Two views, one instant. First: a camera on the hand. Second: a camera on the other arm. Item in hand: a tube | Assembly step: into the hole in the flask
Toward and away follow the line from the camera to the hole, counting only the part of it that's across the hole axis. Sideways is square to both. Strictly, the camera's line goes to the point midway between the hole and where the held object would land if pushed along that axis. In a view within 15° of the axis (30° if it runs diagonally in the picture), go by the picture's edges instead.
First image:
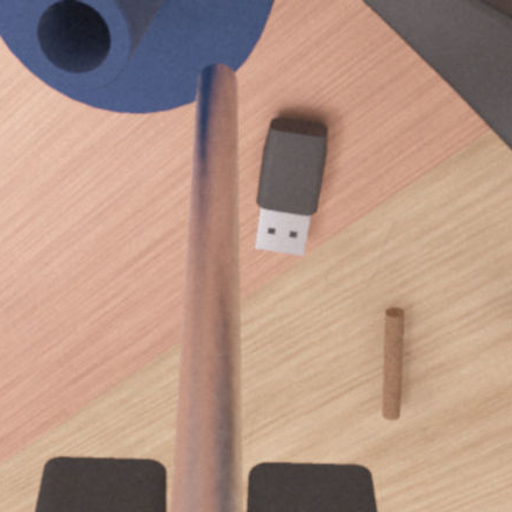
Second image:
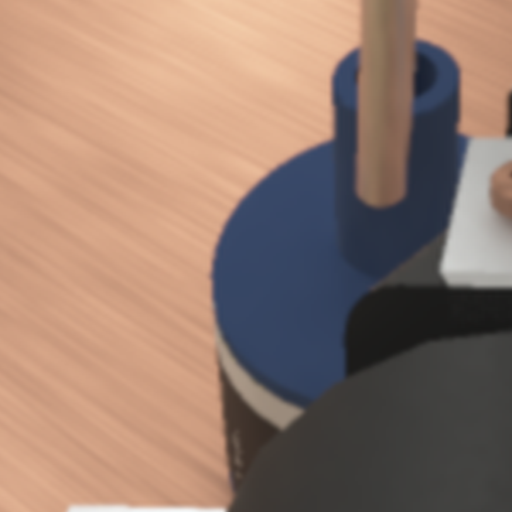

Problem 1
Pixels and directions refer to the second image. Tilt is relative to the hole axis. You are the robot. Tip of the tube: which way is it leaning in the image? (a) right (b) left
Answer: b

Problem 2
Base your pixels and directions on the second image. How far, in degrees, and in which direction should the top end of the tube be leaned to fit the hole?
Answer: 2° to the left

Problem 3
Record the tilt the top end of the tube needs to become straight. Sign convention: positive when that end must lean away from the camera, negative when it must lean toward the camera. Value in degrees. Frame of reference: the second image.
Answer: 8°

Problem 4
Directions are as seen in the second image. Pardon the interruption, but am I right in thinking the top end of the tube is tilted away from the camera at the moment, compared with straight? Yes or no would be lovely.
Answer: No

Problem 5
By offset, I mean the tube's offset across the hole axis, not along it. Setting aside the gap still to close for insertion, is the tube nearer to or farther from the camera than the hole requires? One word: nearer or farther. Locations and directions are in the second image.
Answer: nearer
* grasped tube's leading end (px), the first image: (217, 82)
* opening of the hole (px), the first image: (73, 37)
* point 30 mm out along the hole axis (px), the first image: (19, 115)
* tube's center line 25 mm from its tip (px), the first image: (215, 151)
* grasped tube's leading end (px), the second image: (382, 185)
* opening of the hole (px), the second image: (396, 74)
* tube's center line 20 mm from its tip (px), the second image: (386, 75)
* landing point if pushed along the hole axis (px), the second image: (382, 194)
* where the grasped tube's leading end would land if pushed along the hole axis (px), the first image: (218, 79)

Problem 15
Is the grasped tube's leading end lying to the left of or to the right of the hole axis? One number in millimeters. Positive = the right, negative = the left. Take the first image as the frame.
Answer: 23.1

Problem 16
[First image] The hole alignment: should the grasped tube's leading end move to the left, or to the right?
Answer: left
